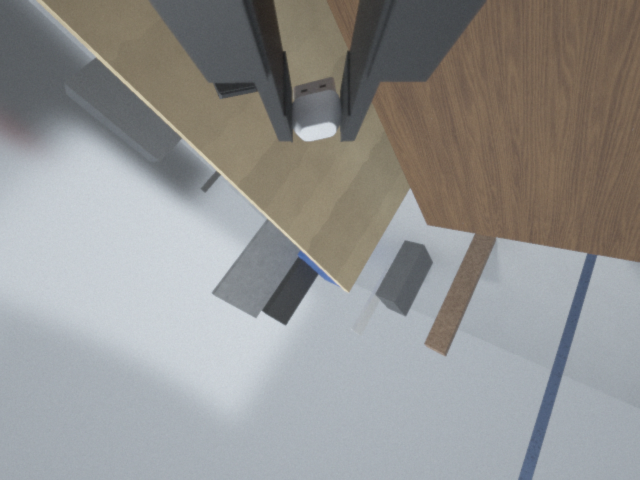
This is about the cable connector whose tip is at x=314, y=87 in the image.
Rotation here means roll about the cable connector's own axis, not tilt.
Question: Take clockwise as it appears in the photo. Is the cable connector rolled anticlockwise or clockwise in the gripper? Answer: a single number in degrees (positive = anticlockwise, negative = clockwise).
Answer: 13
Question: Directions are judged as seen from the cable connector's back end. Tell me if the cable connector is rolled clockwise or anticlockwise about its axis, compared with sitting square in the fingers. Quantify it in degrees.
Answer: Anticlockwise, 13 degrees
